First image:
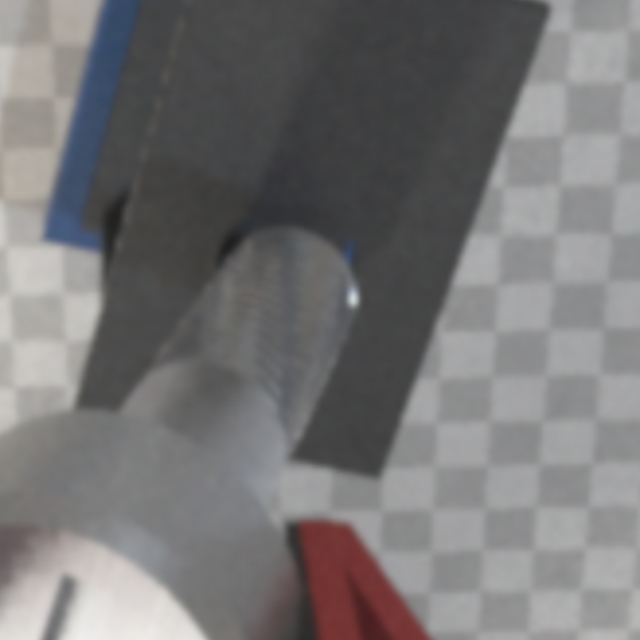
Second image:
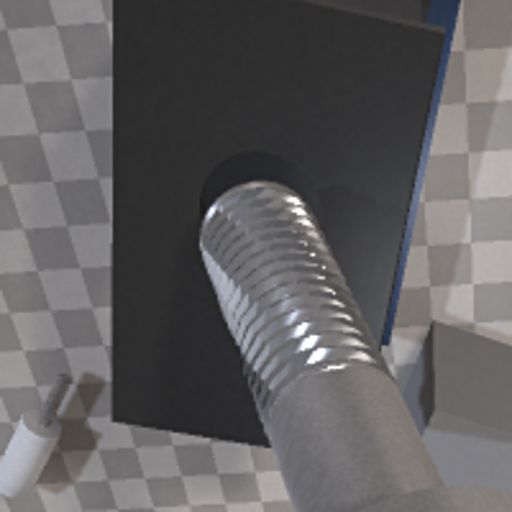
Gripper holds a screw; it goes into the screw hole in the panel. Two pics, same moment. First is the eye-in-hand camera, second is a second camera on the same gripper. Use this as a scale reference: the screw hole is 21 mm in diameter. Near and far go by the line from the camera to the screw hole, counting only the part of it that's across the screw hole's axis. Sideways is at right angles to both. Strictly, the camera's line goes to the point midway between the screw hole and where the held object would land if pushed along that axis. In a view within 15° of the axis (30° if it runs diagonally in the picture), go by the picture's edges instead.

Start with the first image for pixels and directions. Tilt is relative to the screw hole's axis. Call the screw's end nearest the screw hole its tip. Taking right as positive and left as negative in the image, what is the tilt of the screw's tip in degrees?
16°

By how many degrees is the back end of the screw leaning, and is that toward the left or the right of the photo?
16°, toward the left.

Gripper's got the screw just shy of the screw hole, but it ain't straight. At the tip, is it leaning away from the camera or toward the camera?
Away
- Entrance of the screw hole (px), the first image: (286, 266)
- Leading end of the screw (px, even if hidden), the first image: (290, 288)
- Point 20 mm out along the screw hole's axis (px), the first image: (301, 341)
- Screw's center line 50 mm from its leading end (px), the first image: (200, 443)
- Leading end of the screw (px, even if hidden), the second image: (257, 233)
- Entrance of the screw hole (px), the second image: (261, 213)
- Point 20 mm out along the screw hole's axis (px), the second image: (246, 264)
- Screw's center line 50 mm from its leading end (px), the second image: (338, 426)
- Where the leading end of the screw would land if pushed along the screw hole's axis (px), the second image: (262, 216)
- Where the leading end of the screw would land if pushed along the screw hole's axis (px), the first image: (285, 263)

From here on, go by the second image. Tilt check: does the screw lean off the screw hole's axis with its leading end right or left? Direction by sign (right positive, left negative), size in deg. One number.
-21

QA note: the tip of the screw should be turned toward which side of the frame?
Right
